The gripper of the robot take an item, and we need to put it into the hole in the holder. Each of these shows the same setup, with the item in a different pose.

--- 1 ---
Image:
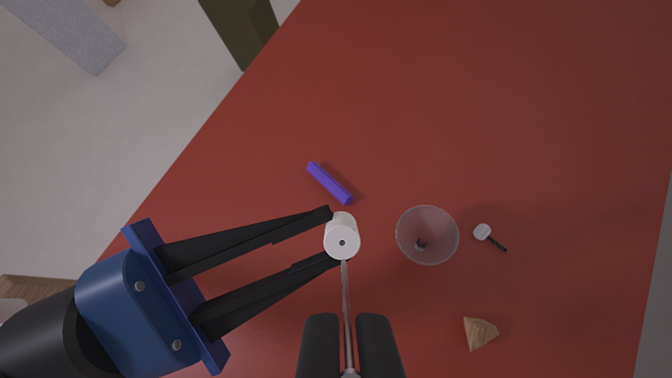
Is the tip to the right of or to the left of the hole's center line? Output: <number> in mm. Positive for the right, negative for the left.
0.2
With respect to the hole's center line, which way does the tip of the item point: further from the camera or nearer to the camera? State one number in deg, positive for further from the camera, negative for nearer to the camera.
0
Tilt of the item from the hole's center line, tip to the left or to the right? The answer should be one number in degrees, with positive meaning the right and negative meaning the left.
0
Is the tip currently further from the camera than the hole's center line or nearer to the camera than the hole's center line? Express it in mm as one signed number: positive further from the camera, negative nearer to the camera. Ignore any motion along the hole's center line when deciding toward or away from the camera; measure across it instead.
-0.2
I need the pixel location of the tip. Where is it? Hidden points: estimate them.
(343, 259)
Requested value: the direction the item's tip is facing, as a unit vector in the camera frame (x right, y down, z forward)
[-0.01, -0.18, 0.98]

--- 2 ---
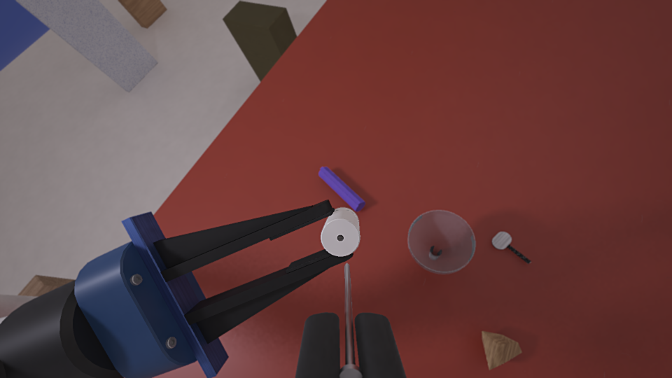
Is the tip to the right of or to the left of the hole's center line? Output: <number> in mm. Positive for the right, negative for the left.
3.6
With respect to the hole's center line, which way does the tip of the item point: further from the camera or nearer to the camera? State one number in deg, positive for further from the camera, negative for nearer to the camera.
0
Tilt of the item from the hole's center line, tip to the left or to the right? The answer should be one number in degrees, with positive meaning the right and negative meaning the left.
-2
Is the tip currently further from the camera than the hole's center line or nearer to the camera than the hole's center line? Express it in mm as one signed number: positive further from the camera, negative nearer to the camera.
5.9
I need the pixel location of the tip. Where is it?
(347, 263)
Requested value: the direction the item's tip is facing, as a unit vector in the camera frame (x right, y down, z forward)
[0.02, -0.13, 0.99]
